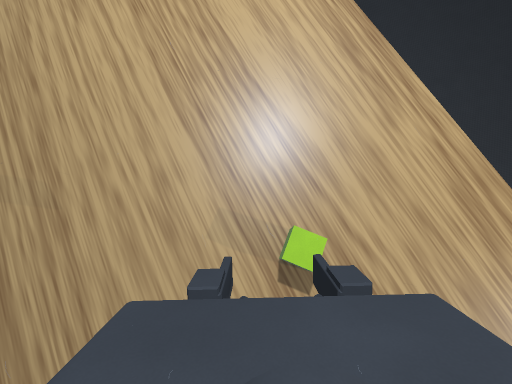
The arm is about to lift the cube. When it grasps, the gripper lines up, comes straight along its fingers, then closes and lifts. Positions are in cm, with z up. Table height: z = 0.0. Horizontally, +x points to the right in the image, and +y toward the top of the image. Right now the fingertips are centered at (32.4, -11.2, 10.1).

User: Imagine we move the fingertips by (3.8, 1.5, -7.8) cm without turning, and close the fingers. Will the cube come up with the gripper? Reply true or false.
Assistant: true

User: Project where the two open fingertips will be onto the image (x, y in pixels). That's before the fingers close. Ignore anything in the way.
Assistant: (277, 251) and (331, 250)

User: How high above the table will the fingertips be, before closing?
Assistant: 2.2 cm

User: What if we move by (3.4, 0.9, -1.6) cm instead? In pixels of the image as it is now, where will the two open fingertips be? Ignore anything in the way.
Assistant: (278, 257) and (350, 255)

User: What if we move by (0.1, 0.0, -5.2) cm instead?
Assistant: (239, 267) and (300, 266)
